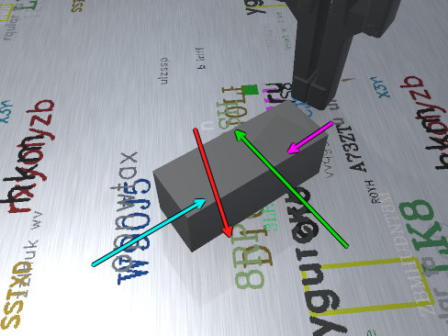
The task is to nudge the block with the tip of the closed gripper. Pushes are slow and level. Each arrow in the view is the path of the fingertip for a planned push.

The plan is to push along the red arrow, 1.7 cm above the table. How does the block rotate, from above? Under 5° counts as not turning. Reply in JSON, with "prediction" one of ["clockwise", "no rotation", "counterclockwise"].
{"prediction": "counterclockwise"}
